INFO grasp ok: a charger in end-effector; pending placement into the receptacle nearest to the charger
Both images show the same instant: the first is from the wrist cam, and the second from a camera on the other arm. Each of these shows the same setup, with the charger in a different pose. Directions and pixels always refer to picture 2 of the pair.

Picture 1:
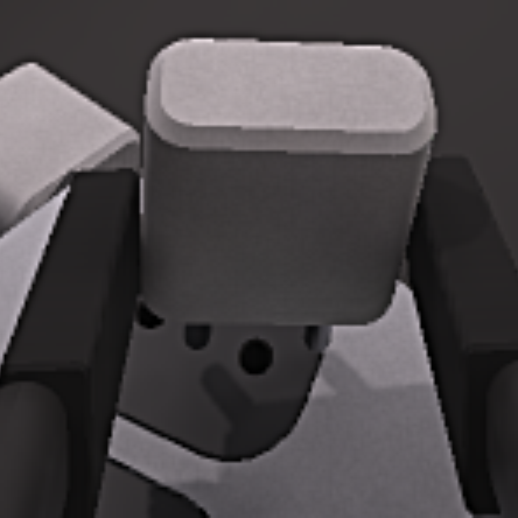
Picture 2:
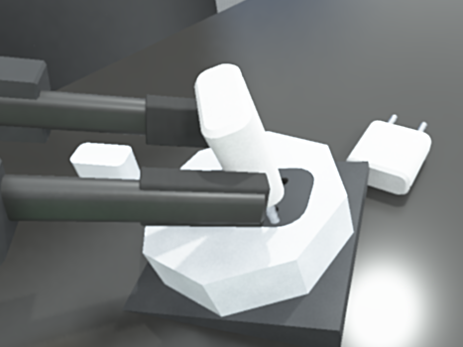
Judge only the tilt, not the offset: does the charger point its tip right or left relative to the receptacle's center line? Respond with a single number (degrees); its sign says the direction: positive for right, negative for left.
4.0
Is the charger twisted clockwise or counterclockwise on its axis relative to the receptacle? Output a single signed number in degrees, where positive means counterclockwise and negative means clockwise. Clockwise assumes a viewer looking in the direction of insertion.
24.6
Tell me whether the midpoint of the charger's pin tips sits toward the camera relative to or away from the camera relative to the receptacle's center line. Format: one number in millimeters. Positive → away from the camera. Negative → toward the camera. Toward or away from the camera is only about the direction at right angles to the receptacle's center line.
-9
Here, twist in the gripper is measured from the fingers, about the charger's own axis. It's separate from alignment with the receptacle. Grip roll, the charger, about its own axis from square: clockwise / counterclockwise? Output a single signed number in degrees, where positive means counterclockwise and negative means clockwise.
-0.2
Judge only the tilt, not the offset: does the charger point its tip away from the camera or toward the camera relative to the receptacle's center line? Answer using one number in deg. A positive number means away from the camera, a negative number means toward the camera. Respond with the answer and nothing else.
6.0
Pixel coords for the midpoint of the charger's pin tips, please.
(271, 204)
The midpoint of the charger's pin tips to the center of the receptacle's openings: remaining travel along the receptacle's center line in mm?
4 mm

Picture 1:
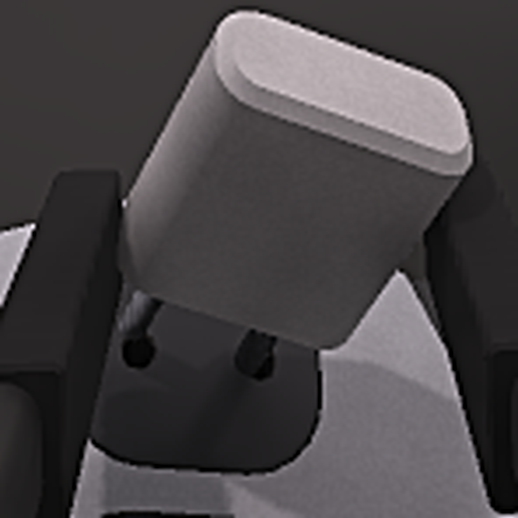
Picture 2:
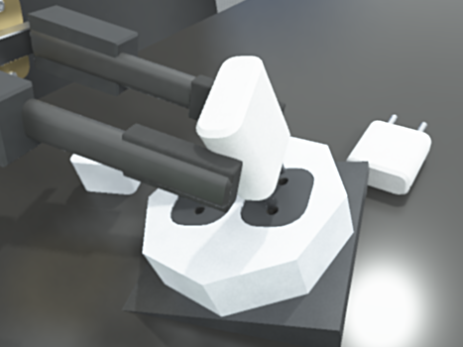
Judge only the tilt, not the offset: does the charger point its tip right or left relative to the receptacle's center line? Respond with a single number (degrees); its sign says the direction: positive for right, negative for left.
5.5
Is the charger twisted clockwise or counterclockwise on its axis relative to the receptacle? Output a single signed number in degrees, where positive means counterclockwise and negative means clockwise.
-3.4
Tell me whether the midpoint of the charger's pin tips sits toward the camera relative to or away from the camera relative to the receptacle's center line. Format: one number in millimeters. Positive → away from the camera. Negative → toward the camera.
2
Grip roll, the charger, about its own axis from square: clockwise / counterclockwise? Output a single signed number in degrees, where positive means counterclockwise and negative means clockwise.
-3.3
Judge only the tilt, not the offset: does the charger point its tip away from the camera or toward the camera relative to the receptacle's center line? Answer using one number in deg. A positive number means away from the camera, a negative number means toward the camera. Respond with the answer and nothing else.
11.5
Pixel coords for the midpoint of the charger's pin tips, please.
(276, 188)
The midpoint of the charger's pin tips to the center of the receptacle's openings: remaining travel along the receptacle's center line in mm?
3 mm

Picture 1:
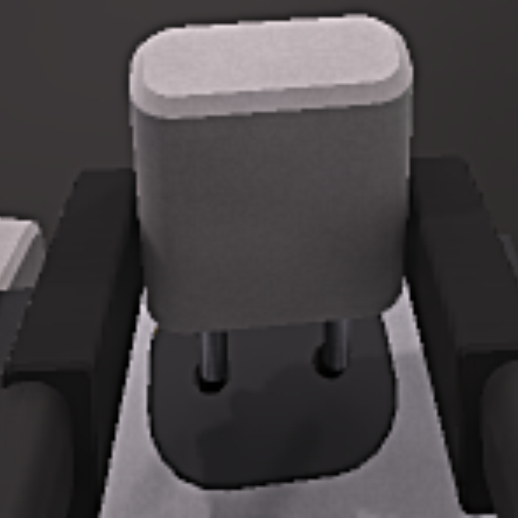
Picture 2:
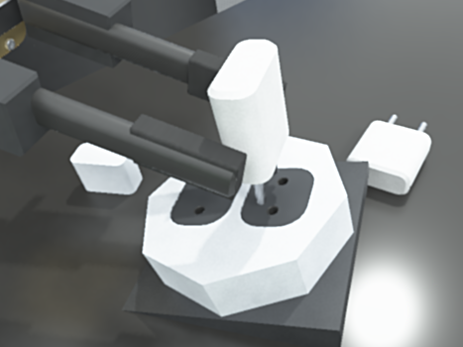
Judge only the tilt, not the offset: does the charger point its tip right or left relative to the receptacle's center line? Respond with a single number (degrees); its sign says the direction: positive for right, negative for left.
-5.5
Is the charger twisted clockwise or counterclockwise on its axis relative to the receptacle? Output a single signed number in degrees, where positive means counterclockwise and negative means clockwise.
-1.1
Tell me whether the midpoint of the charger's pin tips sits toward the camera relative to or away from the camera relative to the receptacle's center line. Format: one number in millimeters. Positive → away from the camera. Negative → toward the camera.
1
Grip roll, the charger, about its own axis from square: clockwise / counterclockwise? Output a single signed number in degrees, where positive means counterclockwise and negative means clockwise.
3.2
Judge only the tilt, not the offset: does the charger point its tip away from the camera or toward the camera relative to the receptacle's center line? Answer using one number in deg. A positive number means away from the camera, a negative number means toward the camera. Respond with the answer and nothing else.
3.5
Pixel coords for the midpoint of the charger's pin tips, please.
(268, 186)
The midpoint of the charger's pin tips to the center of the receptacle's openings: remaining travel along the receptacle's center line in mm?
6 mm
